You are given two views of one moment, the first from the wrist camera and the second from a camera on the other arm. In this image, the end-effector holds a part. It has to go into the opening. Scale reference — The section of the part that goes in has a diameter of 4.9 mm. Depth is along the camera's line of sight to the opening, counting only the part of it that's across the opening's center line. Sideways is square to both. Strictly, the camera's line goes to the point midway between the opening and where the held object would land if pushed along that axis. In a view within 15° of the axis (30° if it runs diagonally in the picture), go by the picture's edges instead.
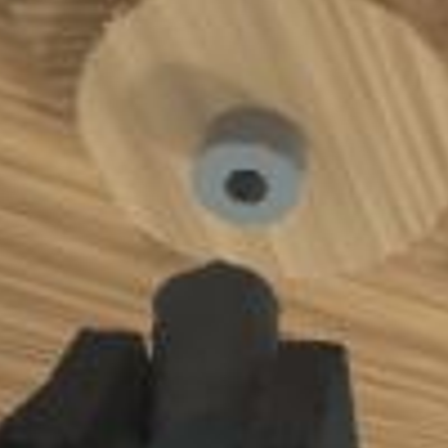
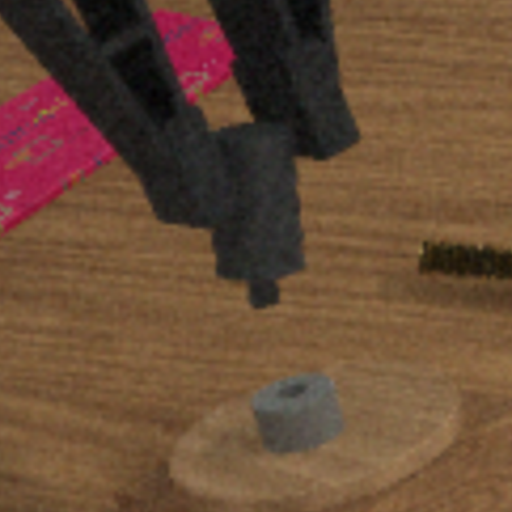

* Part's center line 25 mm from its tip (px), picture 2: (247, 146)
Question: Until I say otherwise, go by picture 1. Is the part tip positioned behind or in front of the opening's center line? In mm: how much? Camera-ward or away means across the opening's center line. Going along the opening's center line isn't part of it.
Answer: Behind, 1.0 mm
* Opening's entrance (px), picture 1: (246, 186)
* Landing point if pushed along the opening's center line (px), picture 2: (290, 394)
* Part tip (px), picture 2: (264, 303)
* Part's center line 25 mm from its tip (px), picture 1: (214, 438)
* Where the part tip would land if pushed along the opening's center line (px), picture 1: (241, 192)
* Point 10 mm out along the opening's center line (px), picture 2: (275, 335)
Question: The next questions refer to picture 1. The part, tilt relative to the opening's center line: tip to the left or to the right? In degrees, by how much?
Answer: Left, 9.4°
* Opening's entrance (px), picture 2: (291, 391)
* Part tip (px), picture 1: (218, 274)
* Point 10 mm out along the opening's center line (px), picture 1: (233, 236)
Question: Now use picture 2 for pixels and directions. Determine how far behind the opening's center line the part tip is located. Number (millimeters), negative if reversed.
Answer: -1.1
